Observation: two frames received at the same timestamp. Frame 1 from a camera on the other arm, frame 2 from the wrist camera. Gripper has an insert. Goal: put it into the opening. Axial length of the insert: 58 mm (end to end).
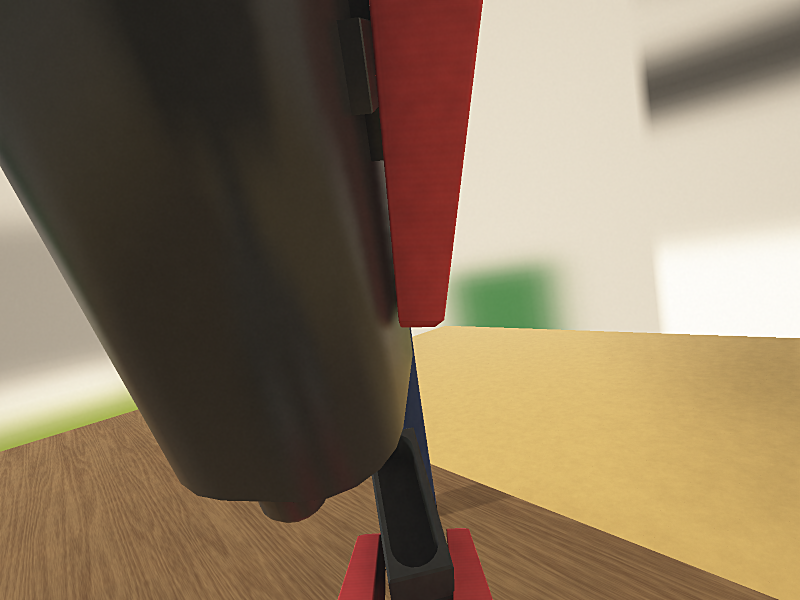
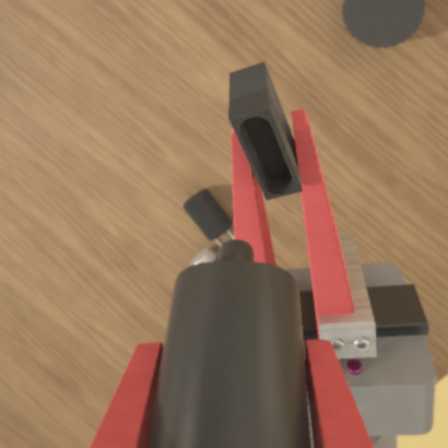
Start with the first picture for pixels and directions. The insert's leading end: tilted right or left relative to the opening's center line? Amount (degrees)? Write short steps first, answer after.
Leading end at (319,430)
30 mm back along its center line: (256,216)
If it were straight, that would be at (268,216)
The difference has a component of 11.7 px left
At about 10.45 px/mm, that's 11.7 / 10.45 = 1.1 mm
Its rear end leans asin(1.1 / 30) = 2° that way, so its leading end points right
So: Right, 2°

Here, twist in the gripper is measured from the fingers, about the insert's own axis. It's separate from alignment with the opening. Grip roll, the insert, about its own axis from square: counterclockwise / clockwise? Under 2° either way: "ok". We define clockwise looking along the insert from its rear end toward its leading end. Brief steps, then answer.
Across its leading end, its midline runs from (293,430) to (345,430)
Square in the fingers, that would run from (293,430) to (345,430)
So it's rolled about 0°
So: ok

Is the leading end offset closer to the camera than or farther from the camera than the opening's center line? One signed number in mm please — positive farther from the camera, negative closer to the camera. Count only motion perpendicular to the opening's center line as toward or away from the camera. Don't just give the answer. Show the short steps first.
The first picture: leading end at (319,430), opening at (402,491)
The second picture: leading end at (239,277), opening at (267,158)
Let g be the gap along the axis, d the offset away from the first picture's camera, and s the offset to the right in the first picture
s ≈ -11.1 mm
In the first picture it looks 8.7 mm out along the axis: 0.58 g + 0.81 d + 0.09 s = 8.7
In the second picture it looks 26.2 mm out along the axis: 0.65 g - 0.73 d - 0.2 s = 26.2
Solving: g = 27.9 mm, d = -8.0 mm
So: -8.0

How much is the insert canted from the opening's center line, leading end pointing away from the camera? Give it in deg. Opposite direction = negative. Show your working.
Leading end at (319,430)
30 mm back along its center line: (256,216)
If it were straight, that would be at (268,216)
The difference has a component of 1.0 px farther from the camera
At about 3.31 px/mm, that's 1.0 / 3.31 = 0.3 mm
Its rear end leans asin(0.3 / 30) = 1° that way, so its leading end points closer to the camera
So: -1

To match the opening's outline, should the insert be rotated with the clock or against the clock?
against

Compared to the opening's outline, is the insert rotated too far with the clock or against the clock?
with
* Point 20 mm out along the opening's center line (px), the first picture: (394,412)
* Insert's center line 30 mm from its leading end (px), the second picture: (232,425)
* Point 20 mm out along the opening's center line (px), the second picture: (272,215)
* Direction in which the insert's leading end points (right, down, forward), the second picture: [0.06, -0.58, 0.81]
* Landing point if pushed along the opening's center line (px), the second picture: (238,190)
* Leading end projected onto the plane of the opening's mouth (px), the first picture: (347,549)
